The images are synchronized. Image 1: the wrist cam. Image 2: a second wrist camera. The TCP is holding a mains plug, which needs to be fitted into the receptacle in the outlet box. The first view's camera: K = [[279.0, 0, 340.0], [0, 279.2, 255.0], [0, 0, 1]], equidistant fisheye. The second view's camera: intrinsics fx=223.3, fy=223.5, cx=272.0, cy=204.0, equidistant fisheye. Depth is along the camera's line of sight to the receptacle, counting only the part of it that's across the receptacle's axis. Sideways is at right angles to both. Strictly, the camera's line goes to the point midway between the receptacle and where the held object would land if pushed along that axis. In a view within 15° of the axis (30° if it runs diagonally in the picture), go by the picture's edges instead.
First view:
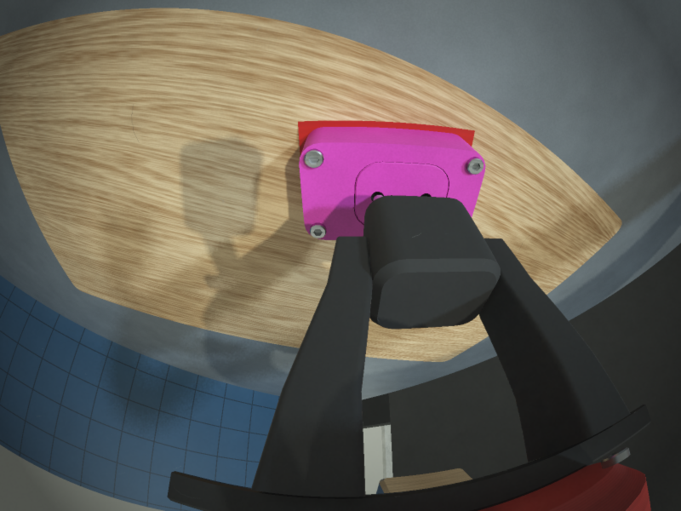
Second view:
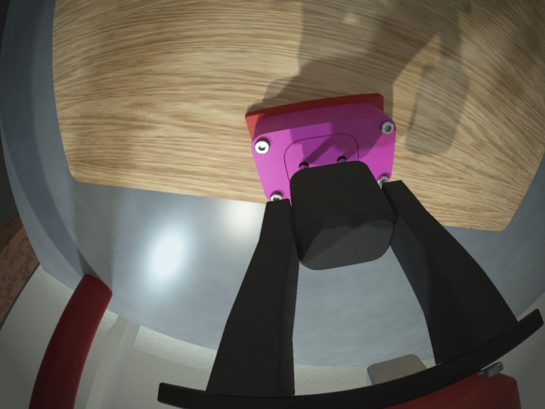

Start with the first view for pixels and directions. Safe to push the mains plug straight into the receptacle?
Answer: Yes. It's lined up and straight, so push it straight in.
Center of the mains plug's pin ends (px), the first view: (403, 199)
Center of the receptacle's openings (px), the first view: (402, 197)
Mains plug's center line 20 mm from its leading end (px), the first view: (414, 231)
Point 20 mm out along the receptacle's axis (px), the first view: (412, 228)
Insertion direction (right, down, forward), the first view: [0.00, -0.66, 0.75]
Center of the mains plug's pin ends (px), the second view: (322, 165)
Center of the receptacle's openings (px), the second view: (322, 163)
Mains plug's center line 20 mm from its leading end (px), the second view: (331, 191)
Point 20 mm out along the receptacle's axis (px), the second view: (331, 188)
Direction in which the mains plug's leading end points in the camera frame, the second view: [0.00, -0.67, 0.74]
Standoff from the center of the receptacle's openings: 1.6 mm
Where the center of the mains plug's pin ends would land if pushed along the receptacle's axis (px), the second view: (322, 163)
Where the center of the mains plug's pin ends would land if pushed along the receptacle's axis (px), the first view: (402, 197)
